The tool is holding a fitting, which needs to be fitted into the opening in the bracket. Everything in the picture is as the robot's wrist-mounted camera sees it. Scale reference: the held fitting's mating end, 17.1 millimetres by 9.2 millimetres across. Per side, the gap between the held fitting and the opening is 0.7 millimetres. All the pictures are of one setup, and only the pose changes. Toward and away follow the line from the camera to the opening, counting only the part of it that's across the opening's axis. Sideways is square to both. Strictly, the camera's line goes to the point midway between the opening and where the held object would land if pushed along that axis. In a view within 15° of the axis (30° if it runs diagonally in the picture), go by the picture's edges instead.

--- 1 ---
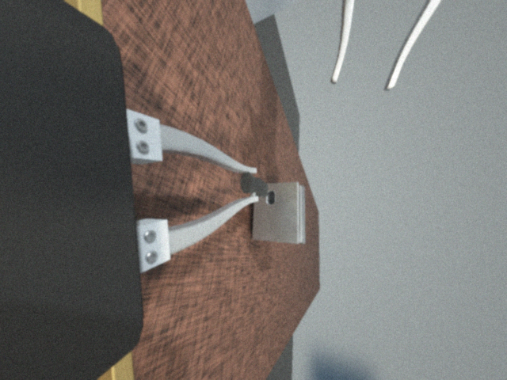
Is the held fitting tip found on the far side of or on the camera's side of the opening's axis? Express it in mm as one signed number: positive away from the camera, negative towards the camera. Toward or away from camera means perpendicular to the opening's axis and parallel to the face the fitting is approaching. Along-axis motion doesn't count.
-0.5
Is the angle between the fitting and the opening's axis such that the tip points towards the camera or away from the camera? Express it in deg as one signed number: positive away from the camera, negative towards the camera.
4
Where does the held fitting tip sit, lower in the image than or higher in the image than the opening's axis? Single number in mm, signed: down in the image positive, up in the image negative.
-4.3
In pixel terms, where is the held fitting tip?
(264, 190)
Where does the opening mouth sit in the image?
(270, 197)
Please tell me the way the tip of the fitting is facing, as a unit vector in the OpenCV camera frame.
[0.38, 0.14, 0.92]

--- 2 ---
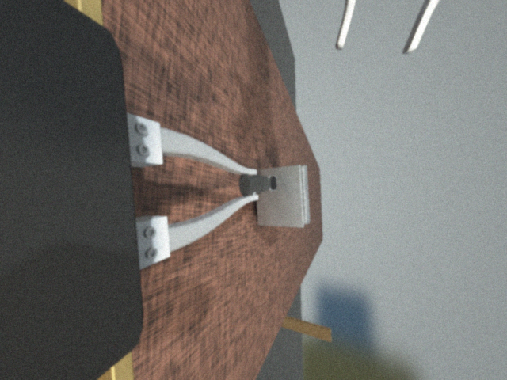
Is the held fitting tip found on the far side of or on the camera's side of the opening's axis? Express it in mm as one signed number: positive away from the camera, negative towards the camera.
0.3
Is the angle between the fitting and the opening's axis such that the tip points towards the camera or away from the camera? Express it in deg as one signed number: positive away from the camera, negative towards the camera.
-1
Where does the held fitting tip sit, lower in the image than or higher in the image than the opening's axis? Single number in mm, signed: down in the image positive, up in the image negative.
0.3
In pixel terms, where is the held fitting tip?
(266, 183)
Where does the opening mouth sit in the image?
(272, 183)
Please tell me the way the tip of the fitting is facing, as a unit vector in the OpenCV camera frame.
[0.44, -0.06, 0.89]

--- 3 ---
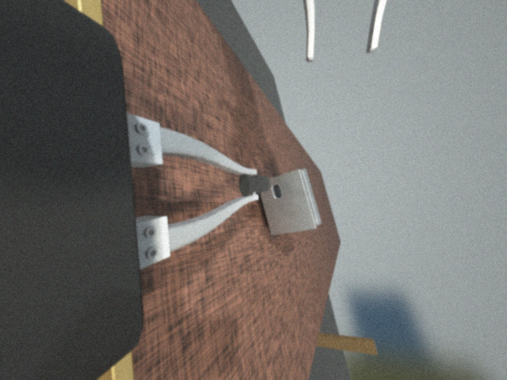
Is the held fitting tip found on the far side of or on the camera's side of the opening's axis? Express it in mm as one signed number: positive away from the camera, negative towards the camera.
0.9
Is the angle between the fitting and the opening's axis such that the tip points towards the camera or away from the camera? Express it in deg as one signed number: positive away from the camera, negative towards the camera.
0
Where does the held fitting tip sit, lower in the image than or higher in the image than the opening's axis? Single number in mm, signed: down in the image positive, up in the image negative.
-10.6
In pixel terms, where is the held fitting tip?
(266, 183)
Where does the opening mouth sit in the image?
(276, 191)
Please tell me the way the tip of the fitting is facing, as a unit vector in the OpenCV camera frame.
[0.45, -0.06, 0.89]

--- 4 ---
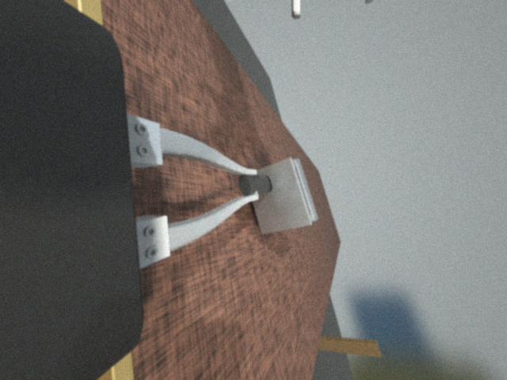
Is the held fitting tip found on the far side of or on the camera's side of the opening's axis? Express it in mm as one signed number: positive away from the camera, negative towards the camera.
0.4
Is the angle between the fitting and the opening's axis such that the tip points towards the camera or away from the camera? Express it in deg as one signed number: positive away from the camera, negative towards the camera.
0
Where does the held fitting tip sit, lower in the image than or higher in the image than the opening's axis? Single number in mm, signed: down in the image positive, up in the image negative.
0.0
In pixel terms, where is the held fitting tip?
(266, 183)
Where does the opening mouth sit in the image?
(266, 183)
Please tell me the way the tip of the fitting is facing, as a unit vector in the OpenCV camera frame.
[0.44, -0.05, 0.89]

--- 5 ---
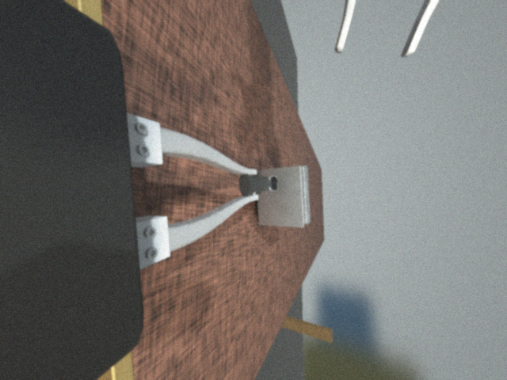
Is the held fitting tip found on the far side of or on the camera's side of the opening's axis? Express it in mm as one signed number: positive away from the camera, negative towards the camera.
0.0
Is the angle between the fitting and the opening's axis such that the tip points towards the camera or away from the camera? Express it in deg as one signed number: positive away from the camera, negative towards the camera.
0
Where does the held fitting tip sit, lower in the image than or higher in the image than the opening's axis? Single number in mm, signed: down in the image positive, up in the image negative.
0.0
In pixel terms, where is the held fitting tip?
(266, 183)
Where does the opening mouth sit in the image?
(273, 183)
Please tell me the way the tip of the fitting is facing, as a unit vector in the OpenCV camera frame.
[0.44, -0.06, 0.89]

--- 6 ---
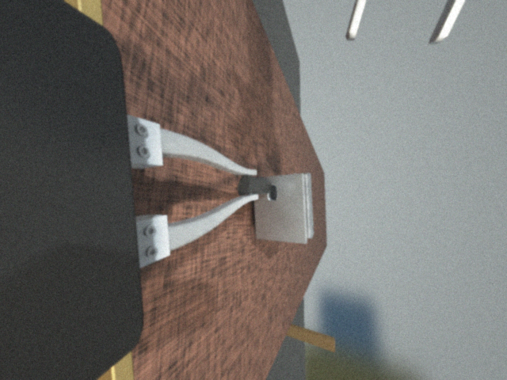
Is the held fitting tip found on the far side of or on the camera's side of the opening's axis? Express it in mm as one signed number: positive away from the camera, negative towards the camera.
4.9
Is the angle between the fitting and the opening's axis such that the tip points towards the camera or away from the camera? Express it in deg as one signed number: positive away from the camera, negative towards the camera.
-1
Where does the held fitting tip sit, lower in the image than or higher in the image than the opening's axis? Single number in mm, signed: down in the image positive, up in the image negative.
-7.4
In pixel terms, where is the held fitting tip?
(267, 186)
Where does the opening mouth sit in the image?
(272, 192)
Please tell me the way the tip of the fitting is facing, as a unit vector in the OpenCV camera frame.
[0.48, 0.01, 0.88]

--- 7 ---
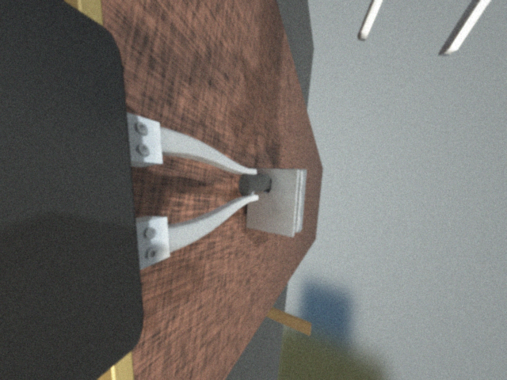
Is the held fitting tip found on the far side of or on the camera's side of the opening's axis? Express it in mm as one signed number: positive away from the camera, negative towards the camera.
-0.4
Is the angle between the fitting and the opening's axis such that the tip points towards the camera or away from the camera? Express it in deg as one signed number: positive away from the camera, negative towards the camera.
-1
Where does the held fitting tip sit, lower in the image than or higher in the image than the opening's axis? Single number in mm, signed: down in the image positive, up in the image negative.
-3.3
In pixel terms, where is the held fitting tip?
(266, 182)
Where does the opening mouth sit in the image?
(266, 184)
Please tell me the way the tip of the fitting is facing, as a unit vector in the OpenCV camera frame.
[0.45, -0.09, 0.89]

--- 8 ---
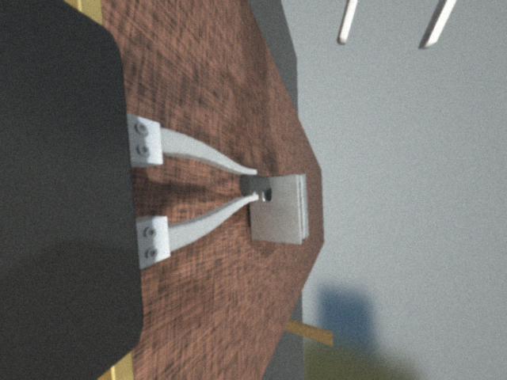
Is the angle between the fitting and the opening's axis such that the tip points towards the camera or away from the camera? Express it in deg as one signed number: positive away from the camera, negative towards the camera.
0
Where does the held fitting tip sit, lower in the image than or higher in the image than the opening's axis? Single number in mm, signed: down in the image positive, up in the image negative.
-11.6
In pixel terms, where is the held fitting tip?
(266, 183)
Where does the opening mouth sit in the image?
(267, 193)
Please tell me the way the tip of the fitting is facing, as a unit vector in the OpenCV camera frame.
[0.44, -0.06, 0.89]
